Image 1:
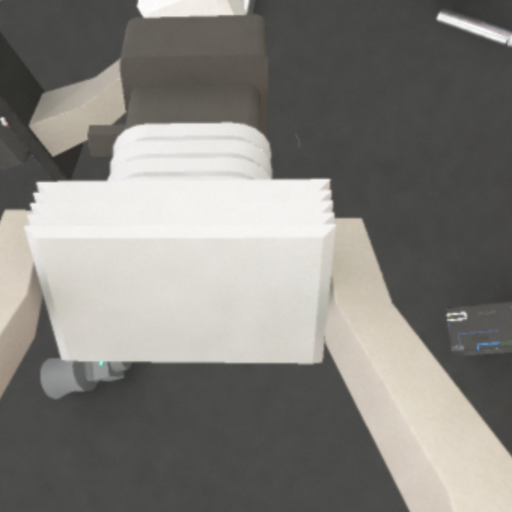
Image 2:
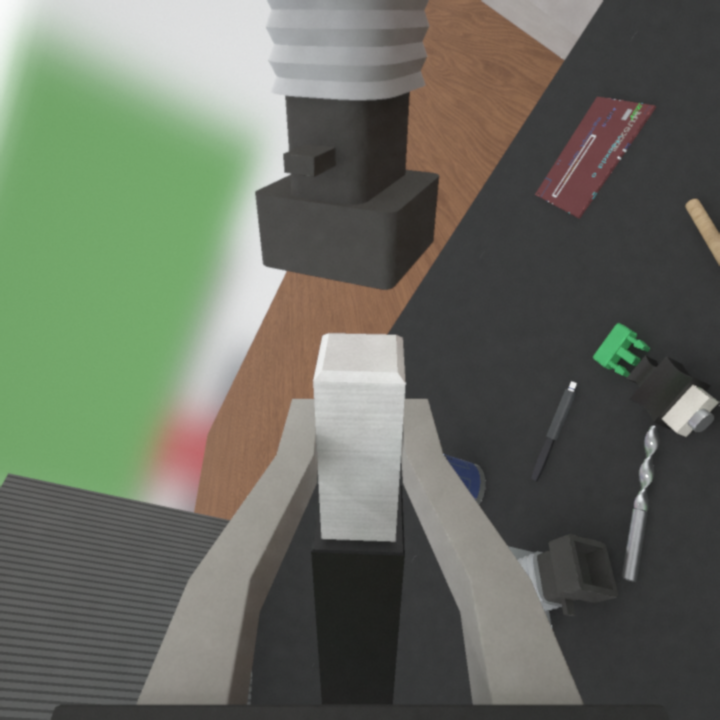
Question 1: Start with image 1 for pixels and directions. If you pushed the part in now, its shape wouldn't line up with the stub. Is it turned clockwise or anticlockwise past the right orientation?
It's turned clockwise past it.
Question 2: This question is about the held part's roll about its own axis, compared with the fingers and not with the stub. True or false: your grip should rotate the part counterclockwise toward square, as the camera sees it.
False
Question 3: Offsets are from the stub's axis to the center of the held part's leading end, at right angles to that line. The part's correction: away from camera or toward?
Away from the camera.
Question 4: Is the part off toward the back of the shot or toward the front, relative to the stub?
Toward the front
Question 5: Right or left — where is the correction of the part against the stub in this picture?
Left
